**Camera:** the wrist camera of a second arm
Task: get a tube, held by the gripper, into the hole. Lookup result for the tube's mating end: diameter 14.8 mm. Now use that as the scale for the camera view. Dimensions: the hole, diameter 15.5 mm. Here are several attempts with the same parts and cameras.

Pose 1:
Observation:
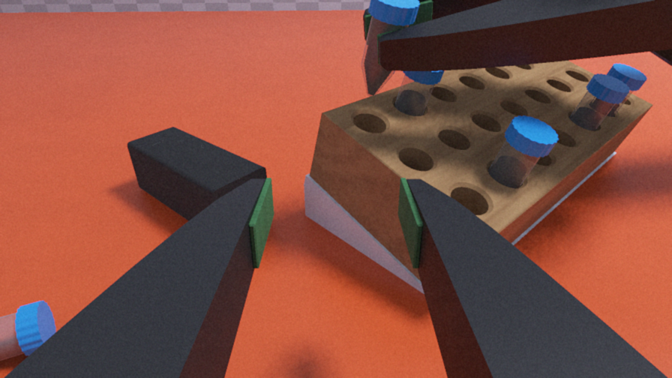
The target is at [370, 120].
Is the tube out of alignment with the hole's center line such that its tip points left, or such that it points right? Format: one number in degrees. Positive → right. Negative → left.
1.2
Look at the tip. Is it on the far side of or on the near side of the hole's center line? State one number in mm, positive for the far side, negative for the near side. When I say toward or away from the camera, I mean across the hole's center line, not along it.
5.2

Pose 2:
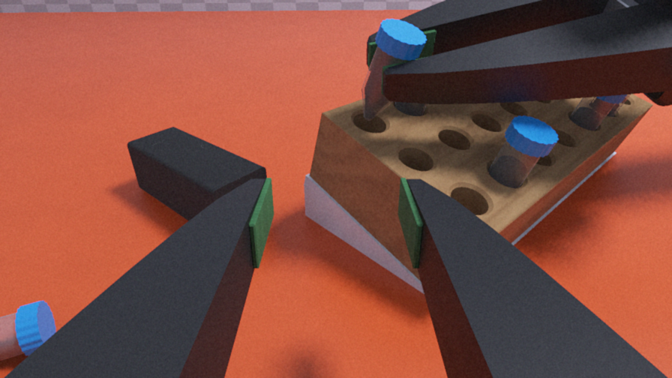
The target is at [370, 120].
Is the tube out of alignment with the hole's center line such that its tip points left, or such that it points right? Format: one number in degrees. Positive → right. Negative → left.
-5.4
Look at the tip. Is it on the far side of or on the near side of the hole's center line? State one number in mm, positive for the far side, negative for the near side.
-0.8

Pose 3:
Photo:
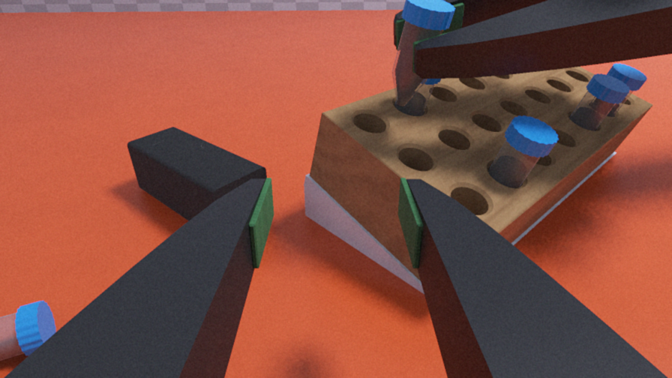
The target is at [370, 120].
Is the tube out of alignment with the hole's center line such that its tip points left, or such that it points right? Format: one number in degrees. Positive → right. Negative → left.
2.3

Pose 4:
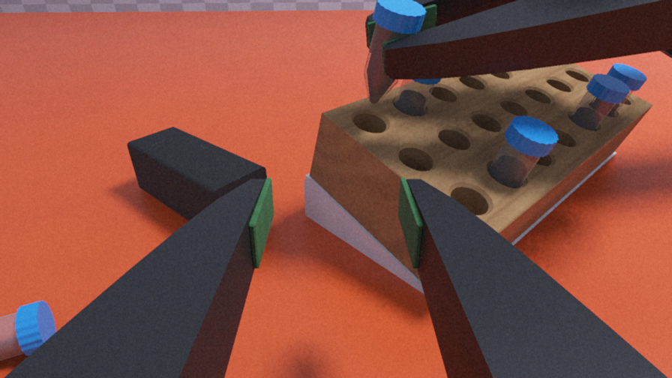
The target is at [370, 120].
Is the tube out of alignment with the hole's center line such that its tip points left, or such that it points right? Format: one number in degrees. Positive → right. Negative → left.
0.0
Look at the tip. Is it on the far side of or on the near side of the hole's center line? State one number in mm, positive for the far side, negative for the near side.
-2.0

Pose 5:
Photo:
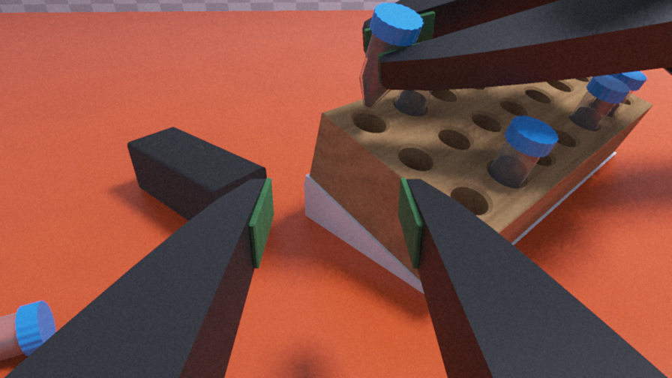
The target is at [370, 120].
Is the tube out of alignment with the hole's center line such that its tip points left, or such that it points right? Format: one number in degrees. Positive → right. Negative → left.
-2.7
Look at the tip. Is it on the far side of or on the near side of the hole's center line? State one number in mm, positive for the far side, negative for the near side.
-1.9

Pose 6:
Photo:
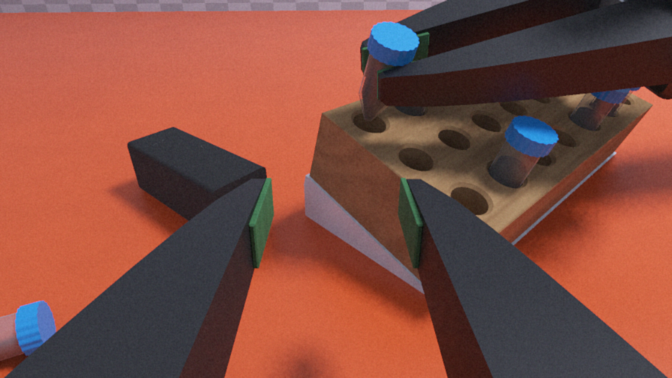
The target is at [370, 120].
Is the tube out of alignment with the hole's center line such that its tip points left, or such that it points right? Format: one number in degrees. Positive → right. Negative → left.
-1.6
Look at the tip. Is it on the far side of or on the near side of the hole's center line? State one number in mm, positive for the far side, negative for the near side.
-0.8

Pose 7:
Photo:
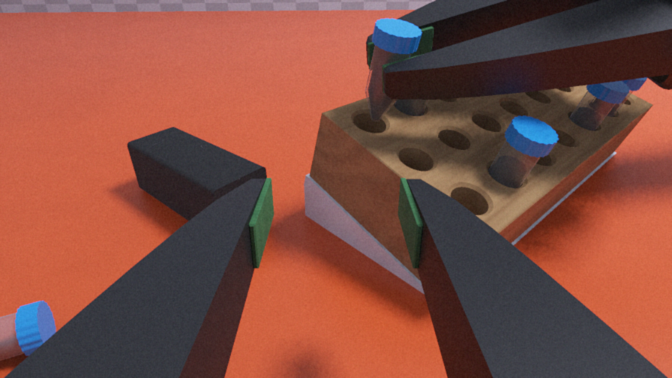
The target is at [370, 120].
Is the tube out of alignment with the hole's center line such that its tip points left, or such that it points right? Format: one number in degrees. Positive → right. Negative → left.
2.4
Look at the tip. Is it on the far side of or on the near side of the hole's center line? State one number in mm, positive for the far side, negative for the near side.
1.1

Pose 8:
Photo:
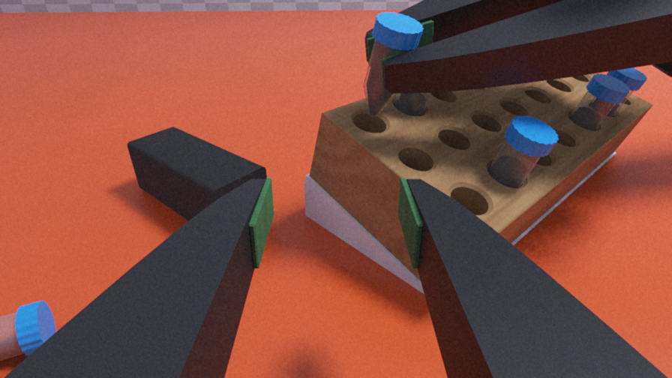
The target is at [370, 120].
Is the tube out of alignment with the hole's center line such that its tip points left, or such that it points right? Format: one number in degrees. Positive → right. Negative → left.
0.0
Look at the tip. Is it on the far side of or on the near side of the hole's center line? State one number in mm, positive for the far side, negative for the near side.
0.0
